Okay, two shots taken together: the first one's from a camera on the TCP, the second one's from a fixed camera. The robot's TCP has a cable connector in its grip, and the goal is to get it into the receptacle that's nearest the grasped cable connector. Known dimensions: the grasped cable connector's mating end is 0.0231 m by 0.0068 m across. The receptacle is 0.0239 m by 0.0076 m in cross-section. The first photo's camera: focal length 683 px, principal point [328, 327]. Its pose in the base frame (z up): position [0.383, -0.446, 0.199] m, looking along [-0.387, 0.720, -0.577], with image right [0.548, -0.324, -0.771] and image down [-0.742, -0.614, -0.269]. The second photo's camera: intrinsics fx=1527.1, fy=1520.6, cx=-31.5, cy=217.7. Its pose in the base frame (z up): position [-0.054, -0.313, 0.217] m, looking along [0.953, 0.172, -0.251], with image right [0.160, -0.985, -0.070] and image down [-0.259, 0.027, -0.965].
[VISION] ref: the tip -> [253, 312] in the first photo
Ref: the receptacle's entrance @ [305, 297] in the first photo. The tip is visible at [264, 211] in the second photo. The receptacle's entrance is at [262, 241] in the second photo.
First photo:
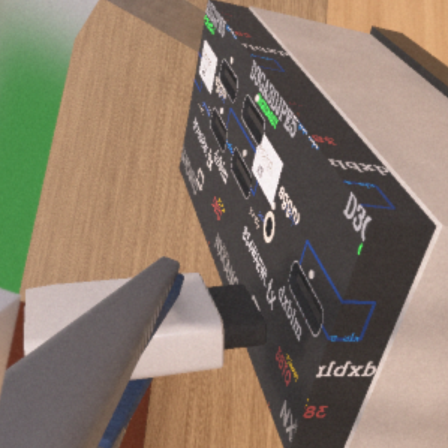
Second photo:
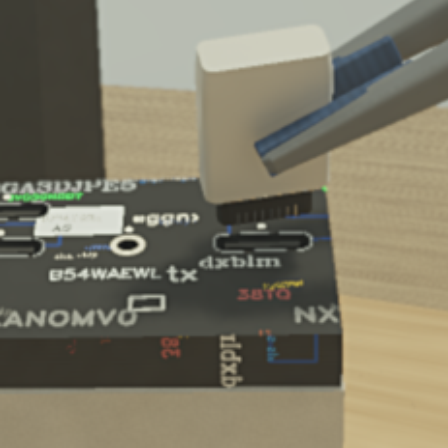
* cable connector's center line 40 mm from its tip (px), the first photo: [76, 331]
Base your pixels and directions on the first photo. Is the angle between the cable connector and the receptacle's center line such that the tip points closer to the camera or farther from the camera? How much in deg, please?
closer, 5°
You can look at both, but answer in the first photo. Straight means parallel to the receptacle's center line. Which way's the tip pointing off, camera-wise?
Toward the camera.
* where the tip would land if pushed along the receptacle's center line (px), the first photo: [300, 314]
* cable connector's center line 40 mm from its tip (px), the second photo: [263, 82]
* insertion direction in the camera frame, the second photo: [0.12, 0.83, 0.54]
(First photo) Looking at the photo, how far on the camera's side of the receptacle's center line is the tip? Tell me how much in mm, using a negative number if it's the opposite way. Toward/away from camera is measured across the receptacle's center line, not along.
-2
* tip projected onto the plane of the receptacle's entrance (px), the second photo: [264, 253]
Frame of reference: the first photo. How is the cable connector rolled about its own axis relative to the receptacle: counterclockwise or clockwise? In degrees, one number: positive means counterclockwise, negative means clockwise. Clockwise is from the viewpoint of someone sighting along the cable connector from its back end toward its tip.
10
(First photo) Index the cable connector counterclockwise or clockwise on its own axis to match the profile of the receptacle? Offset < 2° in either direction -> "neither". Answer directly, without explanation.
clockwise
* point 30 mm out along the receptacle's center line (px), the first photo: [182, 291]
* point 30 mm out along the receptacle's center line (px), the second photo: [260, 139]
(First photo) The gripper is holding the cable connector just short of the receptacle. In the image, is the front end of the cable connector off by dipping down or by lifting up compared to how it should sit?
up
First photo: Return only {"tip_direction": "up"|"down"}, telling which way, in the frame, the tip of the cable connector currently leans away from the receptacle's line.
{"tip_direction": "up"}
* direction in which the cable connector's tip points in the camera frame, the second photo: [0.13, 0.73, 0.67]
